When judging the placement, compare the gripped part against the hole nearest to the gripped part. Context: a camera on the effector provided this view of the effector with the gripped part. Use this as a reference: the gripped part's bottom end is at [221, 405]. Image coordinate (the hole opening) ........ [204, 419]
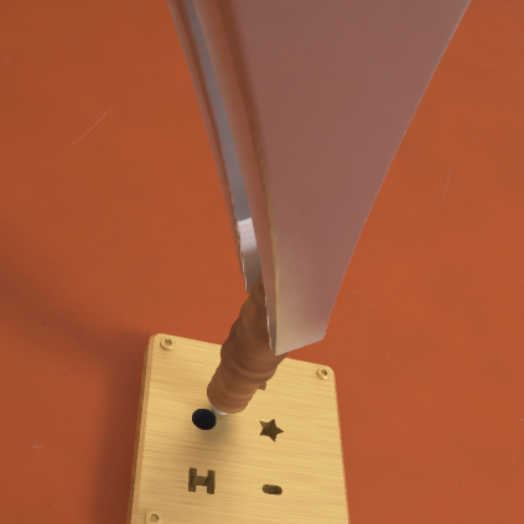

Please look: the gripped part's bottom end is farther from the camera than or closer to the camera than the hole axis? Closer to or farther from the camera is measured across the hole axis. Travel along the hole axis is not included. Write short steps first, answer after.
Bottom at [221, 405], hole at [204, 419]
Gap along the axis ≈ 1.5 mm
Pushed straight in, it lands at [220, 408]
Its miss has a component of 16.8 px farther from the camera
Scale that way ≈ 2.67 px/mm
Offset = 16.8 / 2.67 = 6.3 mm
Answer: farther
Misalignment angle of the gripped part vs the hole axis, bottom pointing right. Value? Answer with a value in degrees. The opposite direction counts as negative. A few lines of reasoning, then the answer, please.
Bottom at [221, 405]
30 mm back along its center line: [252, 351]
If it were straight, that would be at [251, 348]
The difference has a component of 2.8 px right
At about 3.66 px/mm, that's 2.8 / 3.66 = 0.8 mm
Its rear end leans asin(0.8 / 30) = 2° that way, so its bottom points left
Answer: -2
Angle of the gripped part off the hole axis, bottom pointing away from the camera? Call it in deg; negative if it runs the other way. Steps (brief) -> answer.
Bottom at [221, 405]
30 mm back along its center line: [252, 351]
If it were straight, that would be at [251, 348]
The difference has a component of 2.7 px closer to the camera
At about 2.71 px/mm, that's 2.7 / 2.71 = 1.0 mm
Its rear end leans asin(1.0 / 30) = 2° that way, so its bottom points farther from the camera
Answer: 2
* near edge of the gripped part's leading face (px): [217, 413]
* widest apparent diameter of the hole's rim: 25 px
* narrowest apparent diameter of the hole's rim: 21 px
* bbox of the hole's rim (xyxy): [191, 408, 216, 430]
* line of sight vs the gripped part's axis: 35°
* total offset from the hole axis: 6.9 mm
